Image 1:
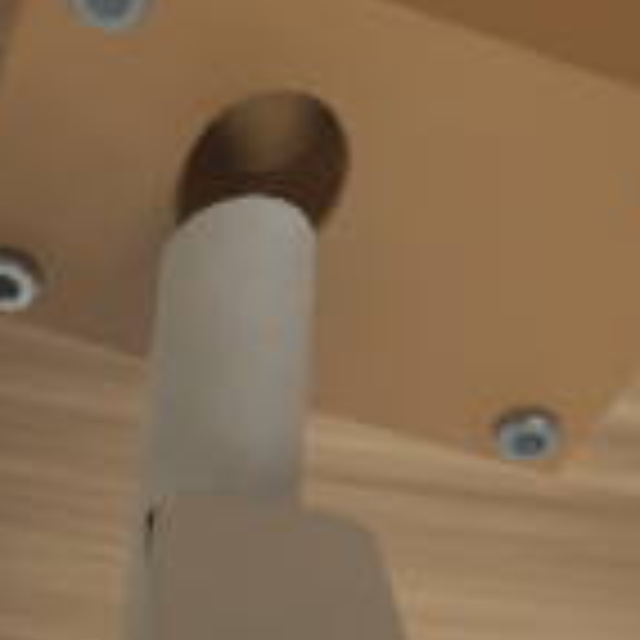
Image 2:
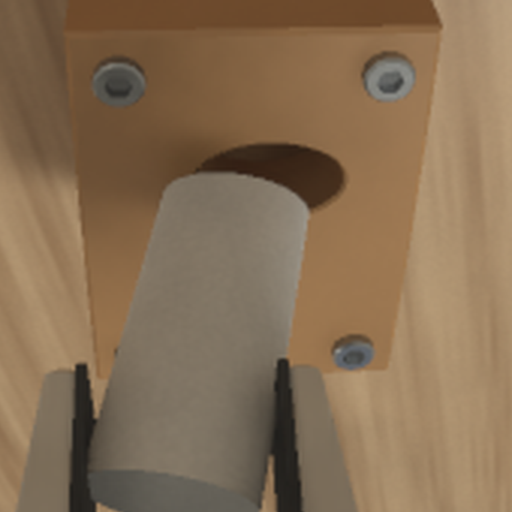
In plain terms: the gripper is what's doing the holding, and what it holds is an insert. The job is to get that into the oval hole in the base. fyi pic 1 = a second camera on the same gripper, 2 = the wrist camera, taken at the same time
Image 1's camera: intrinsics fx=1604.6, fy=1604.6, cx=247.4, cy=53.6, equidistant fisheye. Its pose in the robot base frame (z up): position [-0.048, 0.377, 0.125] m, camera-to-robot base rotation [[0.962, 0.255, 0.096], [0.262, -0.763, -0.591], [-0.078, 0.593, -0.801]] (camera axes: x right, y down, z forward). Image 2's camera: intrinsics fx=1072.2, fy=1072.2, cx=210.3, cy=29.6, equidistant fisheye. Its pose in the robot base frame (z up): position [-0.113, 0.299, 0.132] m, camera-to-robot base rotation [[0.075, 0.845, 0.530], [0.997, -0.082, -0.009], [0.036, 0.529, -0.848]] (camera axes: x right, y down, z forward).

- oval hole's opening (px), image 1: (261, 184)
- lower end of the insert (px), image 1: (236, 259)
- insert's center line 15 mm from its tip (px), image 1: (220, 449)
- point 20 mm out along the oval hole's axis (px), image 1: (237, 396)
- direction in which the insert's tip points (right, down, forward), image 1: [0.07, -0.76, 0.65]
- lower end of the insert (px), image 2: (235, 206)
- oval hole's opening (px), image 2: (269, 183)
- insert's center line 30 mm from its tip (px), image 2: (183, 436)
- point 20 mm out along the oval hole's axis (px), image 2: (285, 312)
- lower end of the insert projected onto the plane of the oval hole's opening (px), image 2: (233, 183)
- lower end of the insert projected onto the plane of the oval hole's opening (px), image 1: (241, 222)
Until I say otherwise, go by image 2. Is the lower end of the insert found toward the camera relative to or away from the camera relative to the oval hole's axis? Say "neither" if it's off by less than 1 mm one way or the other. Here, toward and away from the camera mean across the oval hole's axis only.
neither
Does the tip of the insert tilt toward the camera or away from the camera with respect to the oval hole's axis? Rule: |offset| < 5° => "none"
none
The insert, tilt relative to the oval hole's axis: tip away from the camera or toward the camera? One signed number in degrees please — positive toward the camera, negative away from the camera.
4
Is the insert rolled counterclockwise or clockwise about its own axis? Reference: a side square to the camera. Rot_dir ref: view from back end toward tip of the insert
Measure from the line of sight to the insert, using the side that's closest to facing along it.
counterclockwise
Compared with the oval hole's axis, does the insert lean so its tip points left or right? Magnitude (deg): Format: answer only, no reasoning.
right, 13°
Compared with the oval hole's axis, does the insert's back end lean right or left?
left
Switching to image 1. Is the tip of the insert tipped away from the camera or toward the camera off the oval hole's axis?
toward
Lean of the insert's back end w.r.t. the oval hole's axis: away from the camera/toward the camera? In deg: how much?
away, 13°
